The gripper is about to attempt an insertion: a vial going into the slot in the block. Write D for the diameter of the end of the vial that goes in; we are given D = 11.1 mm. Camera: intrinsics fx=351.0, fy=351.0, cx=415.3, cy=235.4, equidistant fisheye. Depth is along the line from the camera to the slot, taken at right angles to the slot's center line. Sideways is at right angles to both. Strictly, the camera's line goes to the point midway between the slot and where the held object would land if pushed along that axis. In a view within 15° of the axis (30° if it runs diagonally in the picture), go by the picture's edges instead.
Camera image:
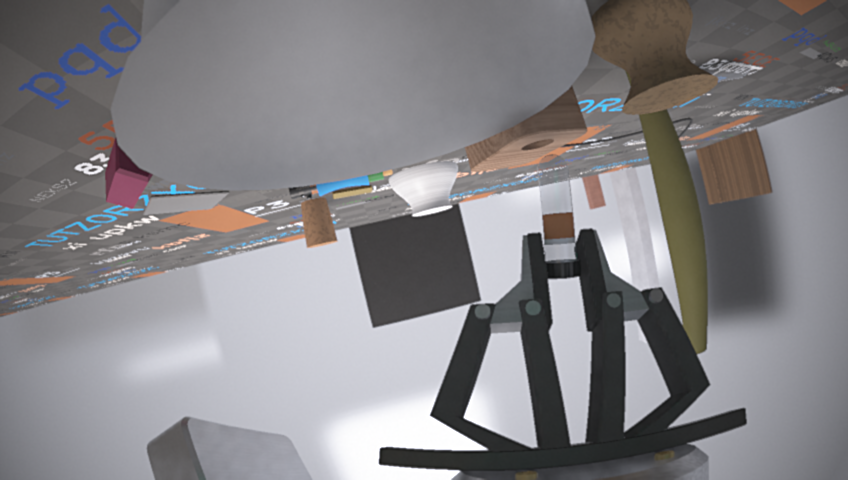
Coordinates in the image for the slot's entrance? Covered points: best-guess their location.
(537, 144)
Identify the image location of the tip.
(551, 154)
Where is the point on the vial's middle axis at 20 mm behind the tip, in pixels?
(557, 211)
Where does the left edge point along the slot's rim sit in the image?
(521, 149)
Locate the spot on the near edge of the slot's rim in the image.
(536, 141)
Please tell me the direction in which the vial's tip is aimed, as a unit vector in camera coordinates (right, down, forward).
[-0.07, -1.00, 0.02]
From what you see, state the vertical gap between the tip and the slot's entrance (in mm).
7.8
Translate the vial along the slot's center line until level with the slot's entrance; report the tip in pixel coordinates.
(544, 134)
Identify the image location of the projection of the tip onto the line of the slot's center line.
(543, 163)
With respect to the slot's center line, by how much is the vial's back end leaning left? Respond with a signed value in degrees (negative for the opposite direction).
9
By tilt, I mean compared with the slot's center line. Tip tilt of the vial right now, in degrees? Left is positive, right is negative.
-9°
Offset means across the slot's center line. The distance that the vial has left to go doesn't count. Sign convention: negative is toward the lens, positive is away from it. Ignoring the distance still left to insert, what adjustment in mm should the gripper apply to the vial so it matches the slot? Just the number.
15.1
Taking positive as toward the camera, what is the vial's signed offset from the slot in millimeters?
+15.1 mm
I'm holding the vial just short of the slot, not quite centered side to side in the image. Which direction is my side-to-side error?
Rightward.
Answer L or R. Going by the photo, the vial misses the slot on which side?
R
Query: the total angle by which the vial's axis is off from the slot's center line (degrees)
9
